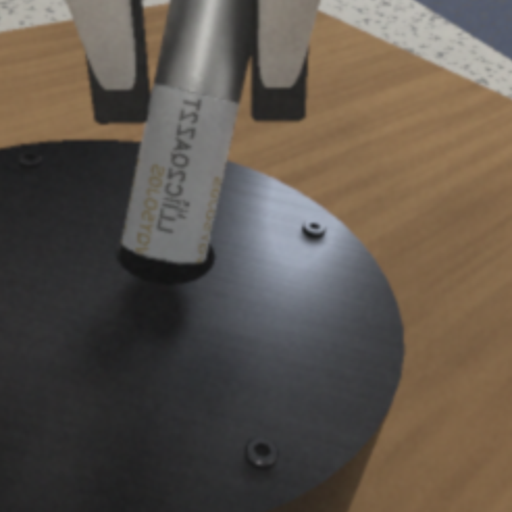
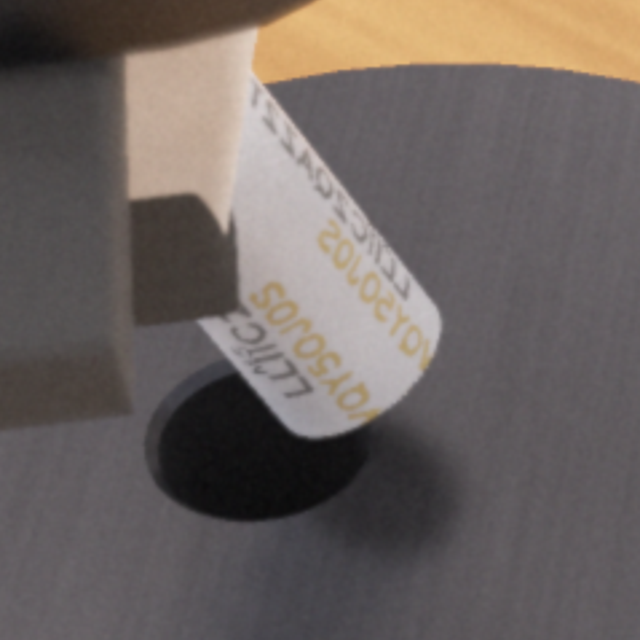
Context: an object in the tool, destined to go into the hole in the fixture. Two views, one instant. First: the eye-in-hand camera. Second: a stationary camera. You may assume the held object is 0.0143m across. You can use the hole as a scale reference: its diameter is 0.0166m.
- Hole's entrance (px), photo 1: [165, 252]
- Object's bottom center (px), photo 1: [163, 252]
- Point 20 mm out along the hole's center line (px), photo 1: [175, 157]
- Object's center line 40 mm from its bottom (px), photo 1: [214, 10]
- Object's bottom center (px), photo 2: [362, 367]
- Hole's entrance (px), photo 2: [263, 433]
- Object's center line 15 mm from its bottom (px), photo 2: [251, 230]
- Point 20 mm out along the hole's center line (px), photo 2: [225, 240]
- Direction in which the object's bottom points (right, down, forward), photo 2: [0.49, 0.65, 0.58]
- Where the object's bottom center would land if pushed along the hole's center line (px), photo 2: [371, 425]
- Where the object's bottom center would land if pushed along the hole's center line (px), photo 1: [160, 280]

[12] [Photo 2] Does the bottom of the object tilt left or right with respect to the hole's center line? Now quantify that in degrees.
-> Right, 24.8°

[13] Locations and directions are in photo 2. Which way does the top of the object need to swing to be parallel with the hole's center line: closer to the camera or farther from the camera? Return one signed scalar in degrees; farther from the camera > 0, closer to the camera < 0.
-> -8.7

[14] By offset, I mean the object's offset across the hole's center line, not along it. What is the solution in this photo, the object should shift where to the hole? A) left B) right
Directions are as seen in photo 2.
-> A

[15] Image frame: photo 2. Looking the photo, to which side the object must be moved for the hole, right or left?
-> Left

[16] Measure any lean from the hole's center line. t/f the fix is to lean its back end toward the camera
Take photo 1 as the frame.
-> true
